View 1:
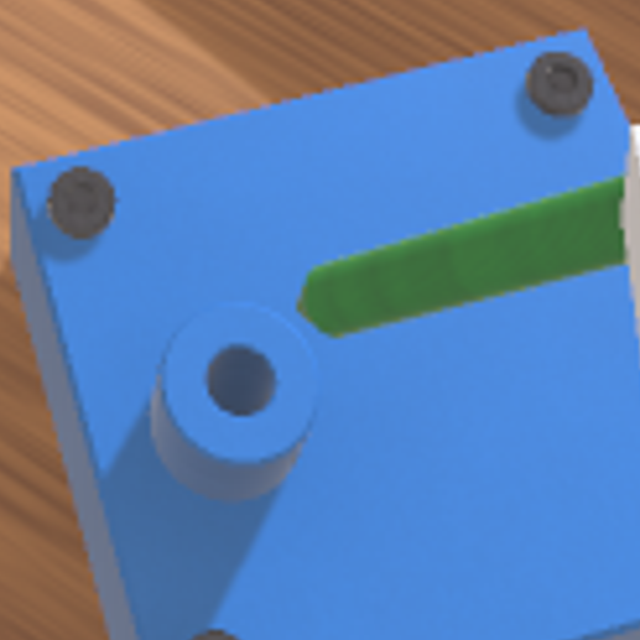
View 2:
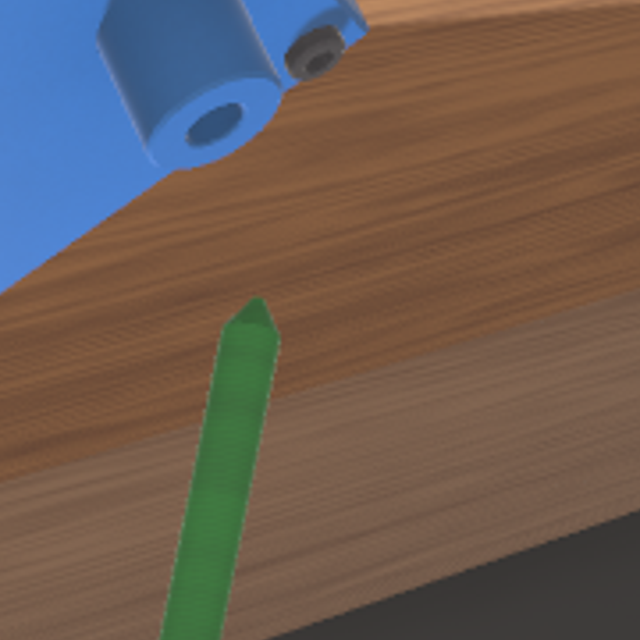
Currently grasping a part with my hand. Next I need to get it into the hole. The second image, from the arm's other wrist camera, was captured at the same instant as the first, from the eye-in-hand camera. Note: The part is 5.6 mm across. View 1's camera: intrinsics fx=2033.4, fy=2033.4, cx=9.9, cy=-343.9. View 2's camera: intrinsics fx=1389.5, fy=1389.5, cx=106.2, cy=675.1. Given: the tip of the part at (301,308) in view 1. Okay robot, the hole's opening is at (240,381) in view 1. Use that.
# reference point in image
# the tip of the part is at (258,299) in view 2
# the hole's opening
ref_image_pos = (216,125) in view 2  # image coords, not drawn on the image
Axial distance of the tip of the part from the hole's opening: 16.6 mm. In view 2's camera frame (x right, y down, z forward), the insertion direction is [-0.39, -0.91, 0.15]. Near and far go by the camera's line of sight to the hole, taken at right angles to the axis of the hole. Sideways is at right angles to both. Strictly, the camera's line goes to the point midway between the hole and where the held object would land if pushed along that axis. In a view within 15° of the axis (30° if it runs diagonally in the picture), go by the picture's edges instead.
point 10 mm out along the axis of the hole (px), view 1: (252,345)
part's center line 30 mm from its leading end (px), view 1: (595,227)
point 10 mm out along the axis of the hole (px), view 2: (259,217)
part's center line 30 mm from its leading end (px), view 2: (195,613)
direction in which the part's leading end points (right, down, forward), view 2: [0.20, -0.98, 0.07]
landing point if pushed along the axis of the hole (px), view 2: (187,147)
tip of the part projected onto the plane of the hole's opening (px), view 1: (277,369)
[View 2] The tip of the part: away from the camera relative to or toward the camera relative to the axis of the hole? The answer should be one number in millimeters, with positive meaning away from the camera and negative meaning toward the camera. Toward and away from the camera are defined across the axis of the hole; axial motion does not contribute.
0.9
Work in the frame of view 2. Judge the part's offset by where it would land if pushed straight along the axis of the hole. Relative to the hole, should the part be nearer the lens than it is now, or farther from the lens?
Nearer
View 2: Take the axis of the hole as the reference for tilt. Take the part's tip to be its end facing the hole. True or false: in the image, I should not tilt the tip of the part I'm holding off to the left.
False
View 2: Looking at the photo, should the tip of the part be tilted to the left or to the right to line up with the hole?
To the left.
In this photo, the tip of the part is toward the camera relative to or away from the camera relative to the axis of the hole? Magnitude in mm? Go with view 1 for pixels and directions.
away, 2.2 mm
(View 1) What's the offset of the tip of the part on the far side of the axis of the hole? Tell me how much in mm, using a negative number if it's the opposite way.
2.2
